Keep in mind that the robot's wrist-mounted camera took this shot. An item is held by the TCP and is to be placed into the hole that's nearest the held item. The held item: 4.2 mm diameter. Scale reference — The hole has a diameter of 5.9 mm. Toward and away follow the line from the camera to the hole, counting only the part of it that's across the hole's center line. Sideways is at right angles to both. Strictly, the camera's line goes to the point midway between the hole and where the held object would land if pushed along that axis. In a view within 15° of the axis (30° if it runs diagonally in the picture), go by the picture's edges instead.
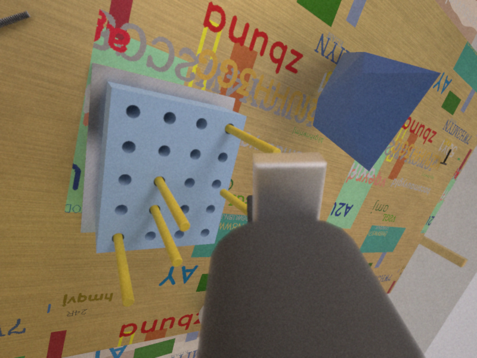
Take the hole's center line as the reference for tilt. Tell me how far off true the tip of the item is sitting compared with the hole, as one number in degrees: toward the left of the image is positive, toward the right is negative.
5.7°
